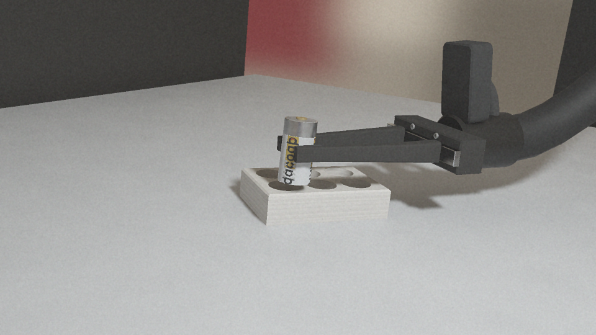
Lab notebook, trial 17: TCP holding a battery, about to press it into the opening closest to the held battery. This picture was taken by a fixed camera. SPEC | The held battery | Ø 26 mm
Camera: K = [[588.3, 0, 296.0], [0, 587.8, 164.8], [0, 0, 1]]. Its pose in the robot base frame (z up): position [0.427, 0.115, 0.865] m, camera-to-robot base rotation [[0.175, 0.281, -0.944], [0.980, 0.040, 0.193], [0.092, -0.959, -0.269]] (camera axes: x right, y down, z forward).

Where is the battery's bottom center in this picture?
(293, 181)
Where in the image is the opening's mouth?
(284, 185)
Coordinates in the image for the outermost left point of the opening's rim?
(268, 184)
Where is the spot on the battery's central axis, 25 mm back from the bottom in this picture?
(297, 150)
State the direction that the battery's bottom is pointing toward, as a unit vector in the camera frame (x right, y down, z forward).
[-0.12, 0.96, 0.24]
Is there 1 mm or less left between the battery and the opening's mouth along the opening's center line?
no
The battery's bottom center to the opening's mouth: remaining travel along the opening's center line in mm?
7.2 mm
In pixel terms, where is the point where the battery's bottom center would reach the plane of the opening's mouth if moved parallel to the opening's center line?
(293, 189)
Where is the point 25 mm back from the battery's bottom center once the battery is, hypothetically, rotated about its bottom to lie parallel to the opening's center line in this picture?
(296, 150)
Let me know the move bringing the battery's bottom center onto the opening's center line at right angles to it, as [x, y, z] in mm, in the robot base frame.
[-9.4, -5.4, 0.0]
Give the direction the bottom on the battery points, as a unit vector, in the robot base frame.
[0.03, -0.03, -1.00]
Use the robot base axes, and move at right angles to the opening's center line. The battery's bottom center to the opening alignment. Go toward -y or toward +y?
-y
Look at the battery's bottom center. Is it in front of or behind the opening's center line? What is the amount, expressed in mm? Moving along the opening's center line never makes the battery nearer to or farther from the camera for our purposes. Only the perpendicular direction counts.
Hard to tell from this view: probably between 15.0 mm in front and 3.0 mm in front. I'd look again from closer, or from another side.
